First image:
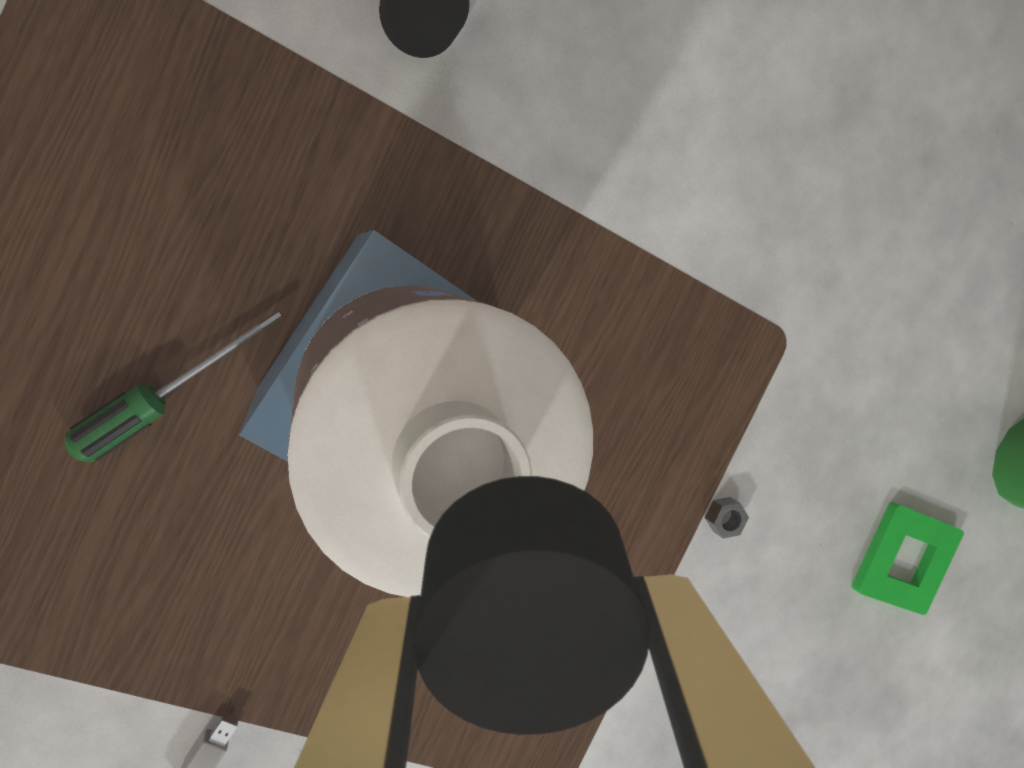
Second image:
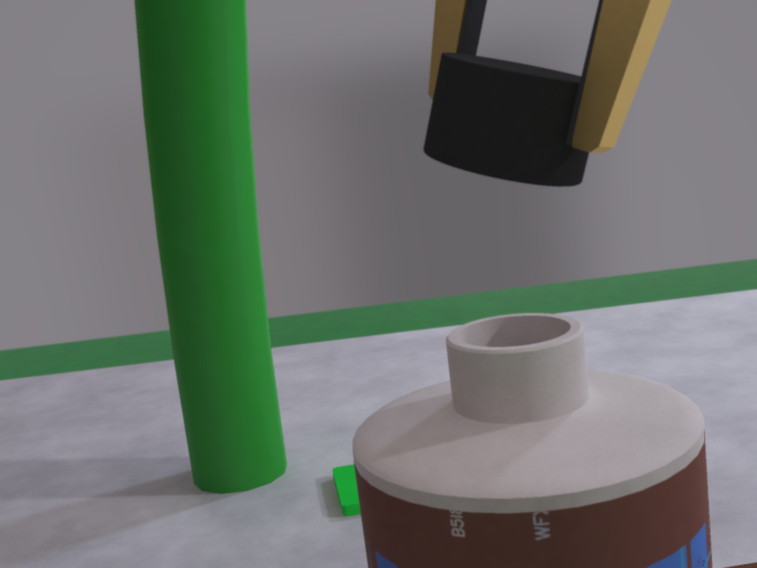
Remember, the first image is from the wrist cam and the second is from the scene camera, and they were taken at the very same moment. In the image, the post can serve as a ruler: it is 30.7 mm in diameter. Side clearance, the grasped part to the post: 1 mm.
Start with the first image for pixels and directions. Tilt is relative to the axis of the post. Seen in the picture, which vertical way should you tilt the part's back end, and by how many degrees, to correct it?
Up, 12°
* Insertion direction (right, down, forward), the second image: [0.12, 0.97, 0.21]
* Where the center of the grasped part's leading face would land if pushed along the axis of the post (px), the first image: (478, 494)
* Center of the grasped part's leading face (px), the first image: (525, 561)
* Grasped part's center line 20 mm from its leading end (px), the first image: (531, 642)
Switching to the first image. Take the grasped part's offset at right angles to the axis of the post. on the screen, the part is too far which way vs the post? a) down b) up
a
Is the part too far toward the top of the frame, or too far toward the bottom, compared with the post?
Too far toward the bottom
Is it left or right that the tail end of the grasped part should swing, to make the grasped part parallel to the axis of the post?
Right
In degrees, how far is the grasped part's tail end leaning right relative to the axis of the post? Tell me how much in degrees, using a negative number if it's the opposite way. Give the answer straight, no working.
-13
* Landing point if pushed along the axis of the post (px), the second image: (517, 325)
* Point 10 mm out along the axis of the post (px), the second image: (509, 287)
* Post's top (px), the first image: (467, 482)
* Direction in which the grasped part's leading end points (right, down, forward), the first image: [-0.04, -0.38, 0.92]
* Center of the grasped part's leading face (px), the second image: (502, 165)
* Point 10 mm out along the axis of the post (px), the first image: (477, 496)
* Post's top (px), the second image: (513, 330)
